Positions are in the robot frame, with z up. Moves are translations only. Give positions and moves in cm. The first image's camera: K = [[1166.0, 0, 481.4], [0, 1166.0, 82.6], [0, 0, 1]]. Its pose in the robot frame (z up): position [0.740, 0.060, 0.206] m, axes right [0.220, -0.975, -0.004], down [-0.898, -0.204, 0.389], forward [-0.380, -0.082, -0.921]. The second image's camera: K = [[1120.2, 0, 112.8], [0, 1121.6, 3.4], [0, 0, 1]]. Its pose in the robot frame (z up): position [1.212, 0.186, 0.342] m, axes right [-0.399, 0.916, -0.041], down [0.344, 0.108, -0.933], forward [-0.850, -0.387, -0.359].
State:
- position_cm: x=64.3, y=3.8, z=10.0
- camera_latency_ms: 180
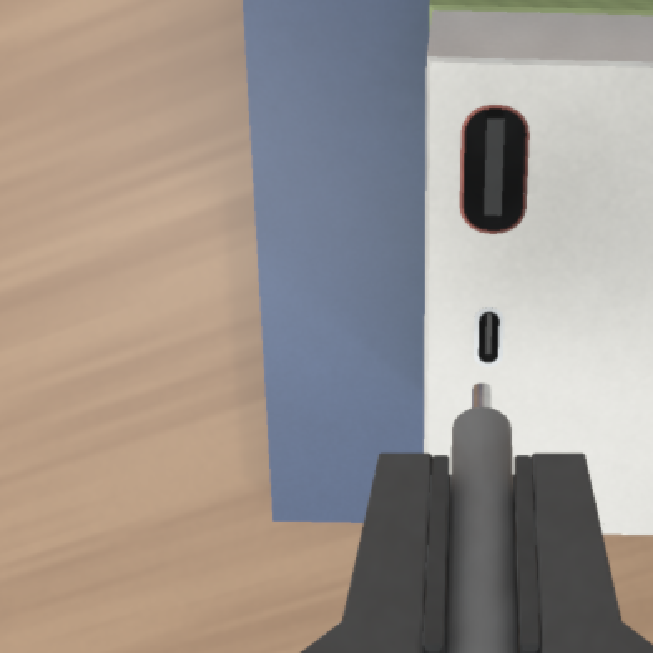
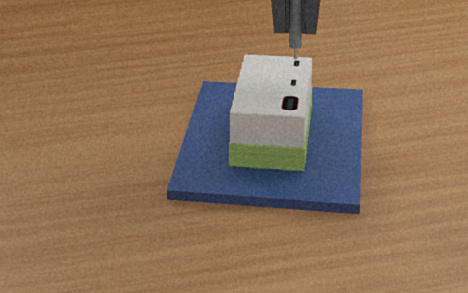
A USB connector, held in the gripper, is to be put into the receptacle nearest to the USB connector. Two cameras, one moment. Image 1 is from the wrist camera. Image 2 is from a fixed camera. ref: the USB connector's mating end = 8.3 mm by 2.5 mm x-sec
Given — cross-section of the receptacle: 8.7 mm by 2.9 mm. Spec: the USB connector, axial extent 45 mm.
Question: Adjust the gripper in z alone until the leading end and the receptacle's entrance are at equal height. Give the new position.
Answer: x=64.3, y=3.8, z=8.4
